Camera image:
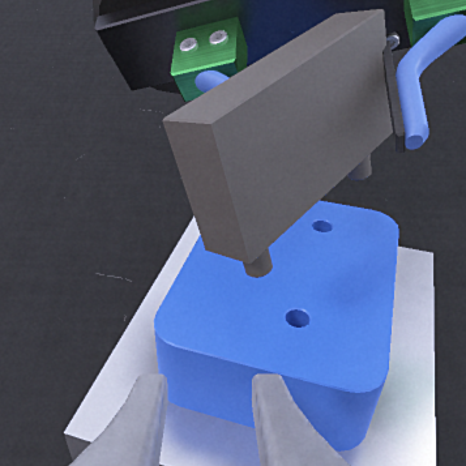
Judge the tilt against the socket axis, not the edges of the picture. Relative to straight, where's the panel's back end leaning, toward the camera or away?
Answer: It's leaning away from the camera.

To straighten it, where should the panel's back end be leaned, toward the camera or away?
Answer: It should be leaned toward the camera.

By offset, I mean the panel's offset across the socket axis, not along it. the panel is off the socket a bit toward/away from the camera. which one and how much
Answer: toward, 15 mm

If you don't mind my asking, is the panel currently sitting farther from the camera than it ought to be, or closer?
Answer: closer

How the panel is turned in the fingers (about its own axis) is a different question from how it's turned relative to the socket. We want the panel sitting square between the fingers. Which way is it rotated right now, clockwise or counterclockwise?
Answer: Right now it's rotated clockwise, by 32°.

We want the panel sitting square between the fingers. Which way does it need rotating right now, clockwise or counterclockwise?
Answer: It needs rotating counterclockwise, by 32°.

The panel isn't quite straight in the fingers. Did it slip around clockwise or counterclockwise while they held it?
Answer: It slipped around clockwise, 32 degrees.

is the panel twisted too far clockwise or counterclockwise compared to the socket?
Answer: clockwise

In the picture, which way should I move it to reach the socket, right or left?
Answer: right

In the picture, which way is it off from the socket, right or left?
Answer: left

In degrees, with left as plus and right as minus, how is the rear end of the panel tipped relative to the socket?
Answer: +16°

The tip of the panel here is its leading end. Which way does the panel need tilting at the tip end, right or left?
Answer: Left
